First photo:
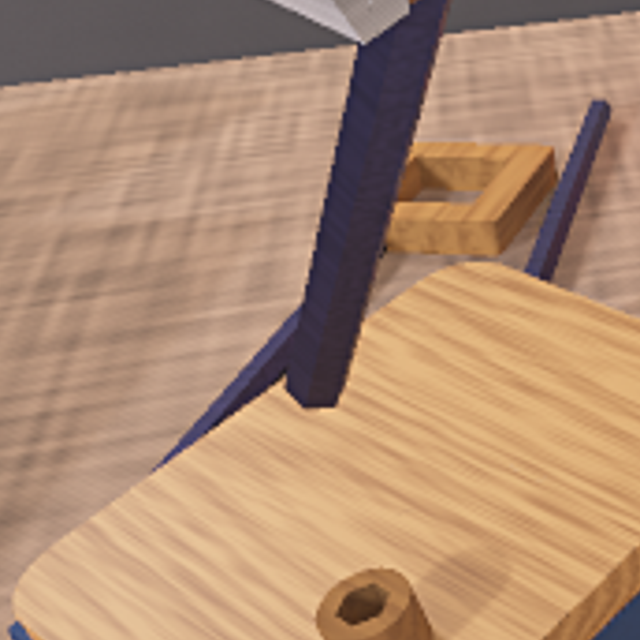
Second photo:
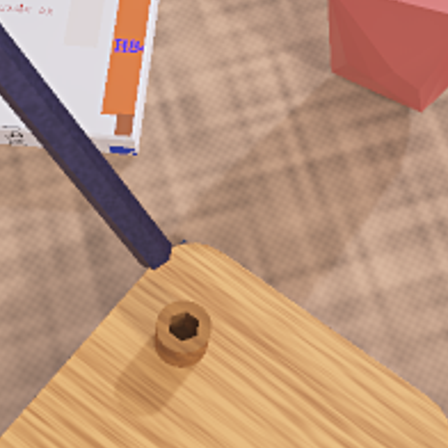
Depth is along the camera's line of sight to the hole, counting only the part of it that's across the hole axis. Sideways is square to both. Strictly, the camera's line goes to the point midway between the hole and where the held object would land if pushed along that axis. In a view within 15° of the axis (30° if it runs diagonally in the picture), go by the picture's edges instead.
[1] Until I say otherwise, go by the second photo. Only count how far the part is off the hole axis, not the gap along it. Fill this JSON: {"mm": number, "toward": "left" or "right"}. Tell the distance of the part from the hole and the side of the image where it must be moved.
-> {"mm": 5.3, "toward": "right"}
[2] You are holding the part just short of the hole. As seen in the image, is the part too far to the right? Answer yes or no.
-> No
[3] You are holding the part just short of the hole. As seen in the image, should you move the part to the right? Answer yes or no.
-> Yes
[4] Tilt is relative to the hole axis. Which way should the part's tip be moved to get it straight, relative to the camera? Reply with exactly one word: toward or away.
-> away
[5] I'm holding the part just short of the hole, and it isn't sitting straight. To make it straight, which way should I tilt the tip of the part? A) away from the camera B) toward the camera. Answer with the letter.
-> A
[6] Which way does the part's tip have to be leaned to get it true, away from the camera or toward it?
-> Away
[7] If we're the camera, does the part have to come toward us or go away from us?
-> away from us
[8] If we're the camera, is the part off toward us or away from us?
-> toward us
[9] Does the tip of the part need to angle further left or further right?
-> Further left
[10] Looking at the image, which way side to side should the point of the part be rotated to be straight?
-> Left
